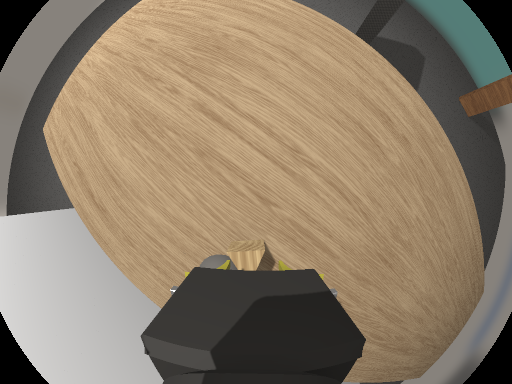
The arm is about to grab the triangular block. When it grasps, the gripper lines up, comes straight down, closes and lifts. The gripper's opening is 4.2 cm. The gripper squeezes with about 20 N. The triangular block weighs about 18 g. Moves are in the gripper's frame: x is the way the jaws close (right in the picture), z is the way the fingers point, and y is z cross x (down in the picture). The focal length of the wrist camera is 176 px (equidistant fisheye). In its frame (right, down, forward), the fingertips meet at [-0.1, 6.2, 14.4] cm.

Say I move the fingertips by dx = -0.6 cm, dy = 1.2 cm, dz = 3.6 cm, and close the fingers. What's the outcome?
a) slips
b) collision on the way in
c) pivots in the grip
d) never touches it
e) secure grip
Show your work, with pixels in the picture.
Open fingertips: [229, 259] and [268, 260]
Their height above the table: 2.6 cm
Way in: clear.
The fingers overlap it by 1.2 cm from their tips.
Width at the pads: 2.8 cm
Once gripped, the pads press on it about 25° from head-on.
Weight: about 18 g
Center of mass: [247, 256], 0.1 cm horizontally from the middle of where it's gripped
The pads can hold that.
Answer: e

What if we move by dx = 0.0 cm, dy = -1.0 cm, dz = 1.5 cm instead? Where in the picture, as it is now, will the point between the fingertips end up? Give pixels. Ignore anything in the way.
[254, 248]

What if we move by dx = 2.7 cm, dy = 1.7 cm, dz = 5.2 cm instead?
[277, 259]
